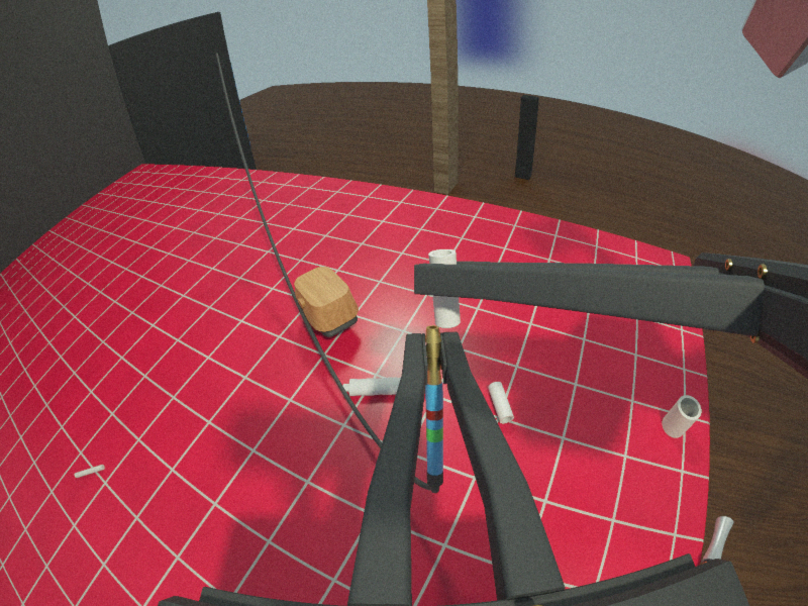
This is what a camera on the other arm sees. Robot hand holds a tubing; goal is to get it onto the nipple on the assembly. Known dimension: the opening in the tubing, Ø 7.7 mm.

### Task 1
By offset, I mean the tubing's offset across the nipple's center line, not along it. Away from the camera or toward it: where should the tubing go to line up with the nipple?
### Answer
Away from it
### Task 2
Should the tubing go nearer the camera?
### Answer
No
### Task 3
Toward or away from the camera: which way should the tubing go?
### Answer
Away from the camera
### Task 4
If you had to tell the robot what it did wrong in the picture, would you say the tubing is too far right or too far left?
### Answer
I'd say it's too far right.
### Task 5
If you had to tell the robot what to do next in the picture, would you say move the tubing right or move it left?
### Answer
I'd say move it left.
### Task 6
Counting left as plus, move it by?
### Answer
6 mm
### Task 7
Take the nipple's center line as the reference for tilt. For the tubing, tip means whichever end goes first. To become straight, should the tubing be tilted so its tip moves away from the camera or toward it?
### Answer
It should be tilted so its tip moves toward the camera.
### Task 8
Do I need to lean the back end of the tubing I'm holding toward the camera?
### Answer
No.
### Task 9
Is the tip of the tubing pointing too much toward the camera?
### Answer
No
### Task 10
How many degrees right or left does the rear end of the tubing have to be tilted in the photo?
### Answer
3° right.
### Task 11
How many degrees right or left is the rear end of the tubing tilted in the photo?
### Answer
3° left.
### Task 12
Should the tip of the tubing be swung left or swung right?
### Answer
It should be swung left.
